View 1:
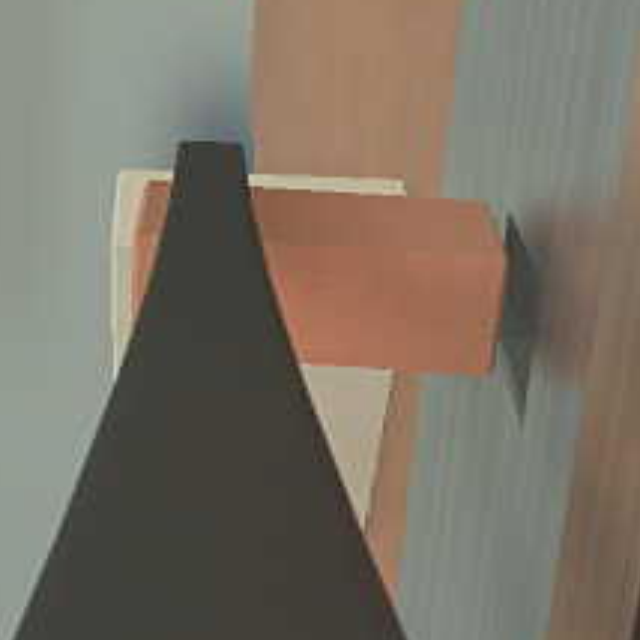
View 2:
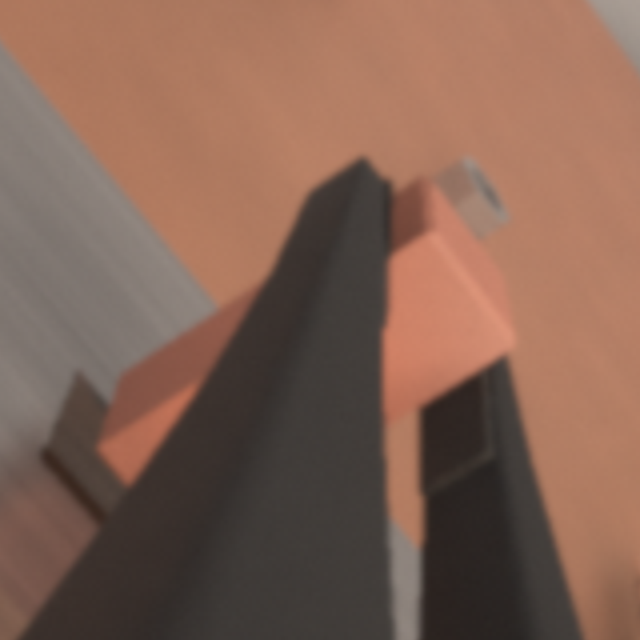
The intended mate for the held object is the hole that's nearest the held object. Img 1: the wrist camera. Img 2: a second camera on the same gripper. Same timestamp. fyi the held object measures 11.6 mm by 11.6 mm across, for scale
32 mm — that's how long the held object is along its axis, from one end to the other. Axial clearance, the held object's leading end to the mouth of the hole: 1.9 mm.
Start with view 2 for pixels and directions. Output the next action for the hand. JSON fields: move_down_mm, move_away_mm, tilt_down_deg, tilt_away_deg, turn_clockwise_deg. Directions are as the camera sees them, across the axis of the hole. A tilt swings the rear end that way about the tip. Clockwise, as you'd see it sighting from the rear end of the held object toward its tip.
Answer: {"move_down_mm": -0.9, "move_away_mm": -2.2, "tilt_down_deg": 0, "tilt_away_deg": -2, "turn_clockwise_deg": 2}

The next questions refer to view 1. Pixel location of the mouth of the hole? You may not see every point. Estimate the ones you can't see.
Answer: (515, 313)

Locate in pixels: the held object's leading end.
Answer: (492, 286)

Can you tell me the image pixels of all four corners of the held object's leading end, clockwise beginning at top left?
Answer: (490, 209), (509, 261), (494, 368), (477, 309)

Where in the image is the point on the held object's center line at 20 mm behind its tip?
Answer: (271, 272)

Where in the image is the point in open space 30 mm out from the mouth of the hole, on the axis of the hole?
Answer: (181, 300)

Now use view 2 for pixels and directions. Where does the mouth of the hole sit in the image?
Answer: (113, 472)

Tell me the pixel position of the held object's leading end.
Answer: (147, 463)

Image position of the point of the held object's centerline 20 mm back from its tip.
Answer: (344, 337)

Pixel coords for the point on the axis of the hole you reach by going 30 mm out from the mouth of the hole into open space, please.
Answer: (412, 279)

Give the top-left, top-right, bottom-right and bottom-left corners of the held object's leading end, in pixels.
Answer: (118, 385), (193, 473), (179, 546), (97, 452)

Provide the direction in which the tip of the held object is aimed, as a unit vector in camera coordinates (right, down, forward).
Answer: [-0.81, 0.55, 0.19]

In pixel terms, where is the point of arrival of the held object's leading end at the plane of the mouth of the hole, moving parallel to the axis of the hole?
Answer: (129, 474)

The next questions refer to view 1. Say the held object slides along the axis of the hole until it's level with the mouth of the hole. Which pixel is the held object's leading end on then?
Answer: (513, 287)
